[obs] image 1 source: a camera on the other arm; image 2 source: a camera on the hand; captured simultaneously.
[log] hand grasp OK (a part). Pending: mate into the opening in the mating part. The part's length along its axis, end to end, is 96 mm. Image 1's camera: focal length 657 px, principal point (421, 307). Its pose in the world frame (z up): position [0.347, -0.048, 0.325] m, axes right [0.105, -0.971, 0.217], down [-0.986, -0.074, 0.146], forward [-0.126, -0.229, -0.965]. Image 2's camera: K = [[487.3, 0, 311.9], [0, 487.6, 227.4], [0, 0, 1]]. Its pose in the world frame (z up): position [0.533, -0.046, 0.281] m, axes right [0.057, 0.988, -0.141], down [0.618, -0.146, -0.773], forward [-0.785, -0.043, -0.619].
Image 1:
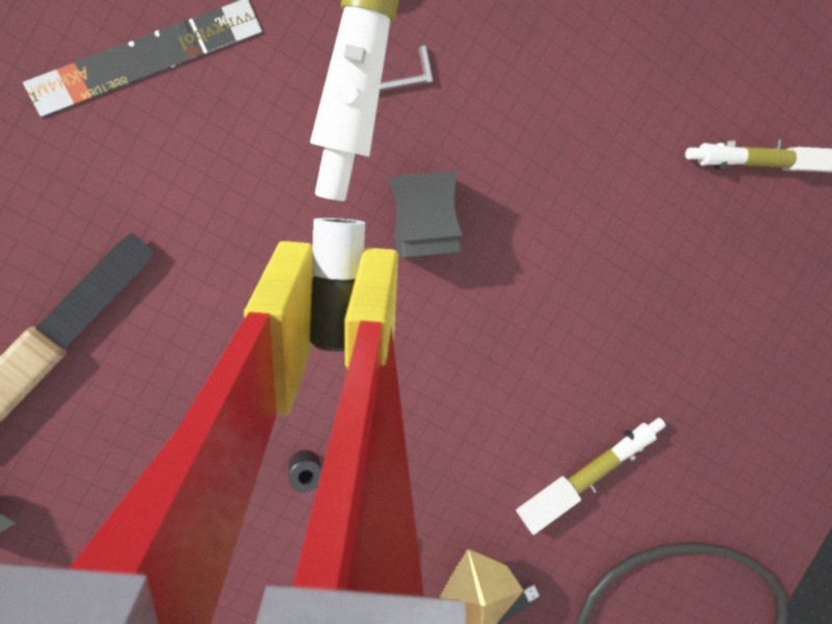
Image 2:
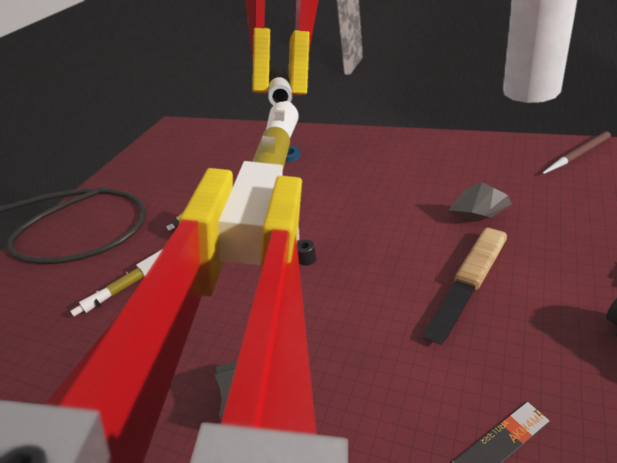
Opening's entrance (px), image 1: (339, 221)
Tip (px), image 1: (330, 197)
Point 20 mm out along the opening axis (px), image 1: (345, 108)
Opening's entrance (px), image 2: (280, 96)
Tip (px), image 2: (286, 107)
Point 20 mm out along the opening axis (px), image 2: (282, 114)
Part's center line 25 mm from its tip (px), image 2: (278, 131)
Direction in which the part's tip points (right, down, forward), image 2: [0.06, -0.54, 0.84]
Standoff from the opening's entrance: 4.0 mm
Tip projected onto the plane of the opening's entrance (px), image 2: (286, 104)
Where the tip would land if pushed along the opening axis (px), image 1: (329, 218)
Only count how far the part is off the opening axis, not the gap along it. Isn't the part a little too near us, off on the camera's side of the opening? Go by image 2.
No
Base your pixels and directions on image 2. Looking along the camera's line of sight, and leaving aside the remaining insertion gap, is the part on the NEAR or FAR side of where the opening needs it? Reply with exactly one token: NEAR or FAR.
FAR
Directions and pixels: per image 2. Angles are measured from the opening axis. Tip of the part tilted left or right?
Right
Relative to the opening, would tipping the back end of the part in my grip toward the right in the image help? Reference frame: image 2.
Yes
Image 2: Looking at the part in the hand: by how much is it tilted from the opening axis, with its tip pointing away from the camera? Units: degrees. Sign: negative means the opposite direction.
2
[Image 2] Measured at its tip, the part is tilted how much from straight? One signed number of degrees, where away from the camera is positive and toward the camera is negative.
+2°
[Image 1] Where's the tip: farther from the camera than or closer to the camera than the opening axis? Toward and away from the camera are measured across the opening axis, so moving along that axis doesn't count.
Farther
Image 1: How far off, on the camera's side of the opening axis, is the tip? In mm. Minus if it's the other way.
-3.5
